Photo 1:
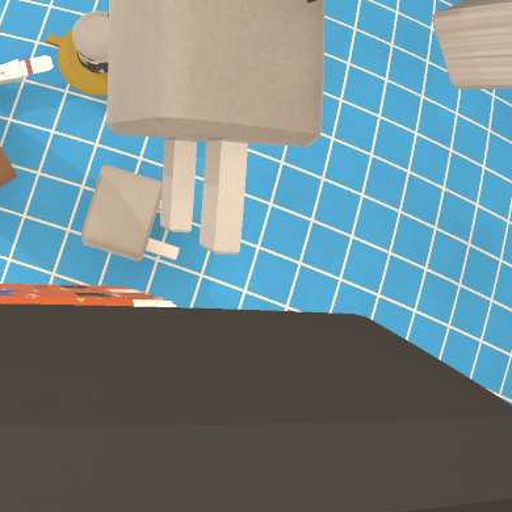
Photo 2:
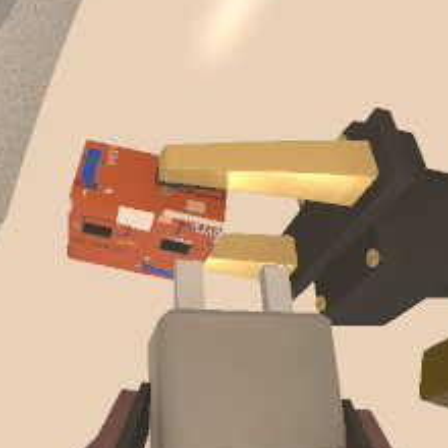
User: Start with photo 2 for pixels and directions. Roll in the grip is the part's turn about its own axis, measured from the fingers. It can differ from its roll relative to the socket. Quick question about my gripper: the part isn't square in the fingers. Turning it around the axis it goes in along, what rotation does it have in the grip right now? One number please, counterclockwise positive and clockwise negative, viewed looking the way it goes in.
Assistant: -13°
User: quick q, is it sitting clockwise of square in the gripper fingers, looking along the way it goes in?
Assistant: yes
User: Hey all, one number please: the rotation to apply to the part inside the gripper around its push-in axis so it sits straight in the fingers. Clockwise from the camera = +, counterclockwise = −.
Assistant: -13°
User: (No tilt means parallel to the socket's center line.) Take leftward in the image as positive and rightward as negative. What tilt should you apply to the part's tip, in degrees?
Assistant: -9°
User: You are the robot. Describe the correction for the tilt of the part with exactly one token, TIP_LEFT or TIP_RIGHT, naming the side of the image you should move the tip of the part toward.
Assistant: TIP_RIGHT
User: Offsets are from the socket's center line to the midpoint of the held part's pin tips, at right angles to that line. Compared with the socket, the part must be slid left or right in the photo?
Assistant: Left
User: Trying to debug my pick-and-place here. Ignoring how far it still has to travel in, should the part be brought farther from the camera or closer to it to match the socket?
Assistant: Farther
